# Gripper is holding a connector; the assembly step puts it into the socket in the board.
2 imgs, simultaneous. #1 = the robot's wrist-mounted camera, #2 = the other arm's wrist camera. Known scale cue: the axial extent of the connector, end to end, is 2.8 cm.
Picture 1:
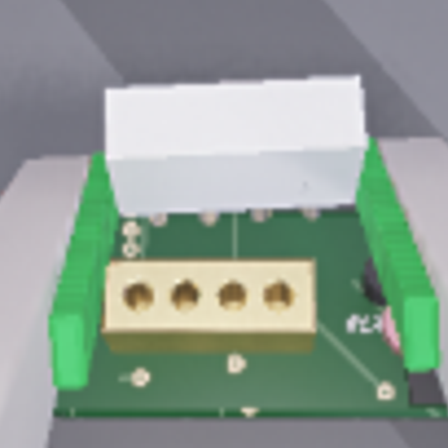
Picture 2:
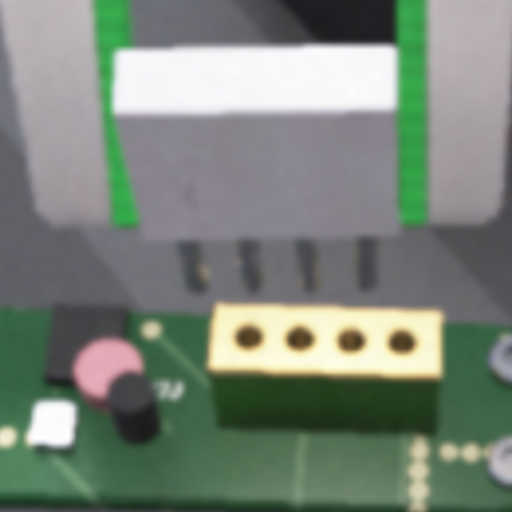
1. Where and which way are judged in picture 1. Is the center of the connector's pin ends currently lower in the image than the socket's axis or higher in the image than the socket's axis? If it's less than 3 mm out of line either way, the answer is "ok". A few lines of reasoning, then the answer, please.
Tip at [234, 212], socket at [208, 294]
Gap along the axis ≈ 16.0 mm
Pushed straight in, it lands at [237, 252]
Its miss has a component of 42.0 px up in the image
Scale that way ≈ 9.28 px/mm
Offset = 42.0 / 9.28 = 4.5 mm
Answer: higher

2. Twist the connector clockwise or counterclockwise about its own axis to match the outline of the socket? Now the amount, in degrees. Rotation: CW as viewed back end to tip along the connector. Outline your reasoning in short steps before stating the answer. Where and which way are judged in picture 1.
Across its tip, its midline runs from [149, 216] to [320, 208]
Matched to the socket, that would run from [149, 212] to [320, 212]
So it's rolled about 3° counterclockwise
Answer: clockwise, 3°
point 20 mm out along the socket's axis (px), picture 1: [201, 248]
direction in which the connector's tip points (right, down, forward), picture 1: [0.03, 0.45, 0.89]
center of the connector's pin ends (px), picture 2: [282, 283]
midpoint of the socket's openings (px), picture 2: [325, 339]
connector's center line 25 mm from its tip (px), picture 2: [258, 101]
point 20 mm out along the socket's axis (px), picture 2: [318, 216]
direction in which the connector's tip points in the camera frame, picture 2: [0.00, 0.41, 0.91]
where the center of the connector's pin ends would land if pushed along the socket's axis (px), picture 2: [291, 377]
